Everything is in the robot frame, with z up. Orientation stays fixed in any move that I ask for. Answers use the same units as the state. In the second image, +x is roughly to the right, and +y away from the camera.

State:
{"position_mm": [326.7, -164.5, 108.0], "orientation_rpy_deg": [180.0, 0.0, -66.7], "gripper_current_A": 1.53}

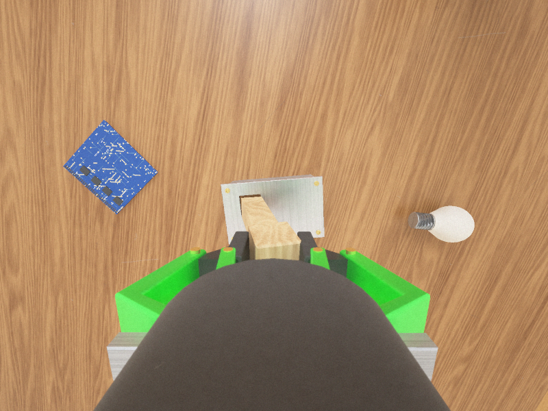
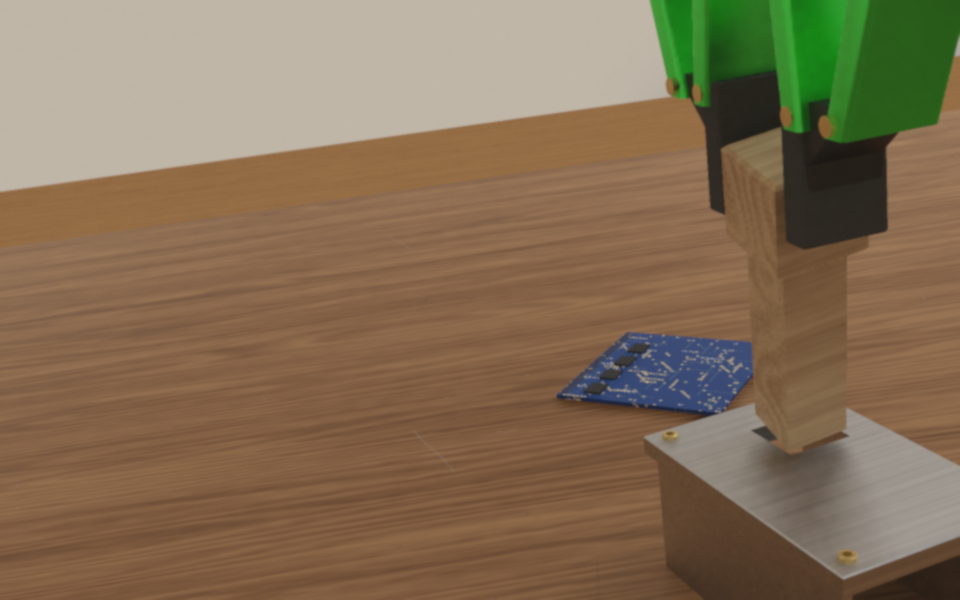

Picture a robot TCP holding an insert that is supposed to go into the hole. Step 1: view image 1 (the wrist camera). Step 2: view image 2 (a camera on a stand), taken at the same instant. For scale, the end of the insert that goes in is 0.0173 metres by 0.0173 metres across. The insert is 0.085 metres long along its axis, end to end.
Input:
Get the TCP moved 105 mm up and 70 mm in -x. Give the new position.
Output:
[256.7, -164.5, 213.0]
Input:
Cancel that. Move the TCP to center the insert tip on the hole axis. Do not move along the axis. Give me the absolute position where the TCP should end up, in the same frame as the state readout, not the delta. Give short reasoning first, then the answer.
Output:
Now at [326.7, -164.5, 108.0]
Move by [-0.2, 0.8, 0.0]
x: 326.7 - 0.2 = 326.5
y: -164.5 + 0.8 = -163.7
z: 108.0 + 0.0 = 108.0
So: [326.5, -163.7, 108.0]
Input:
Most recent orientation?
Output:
[180.0, 0.0, -66.7]
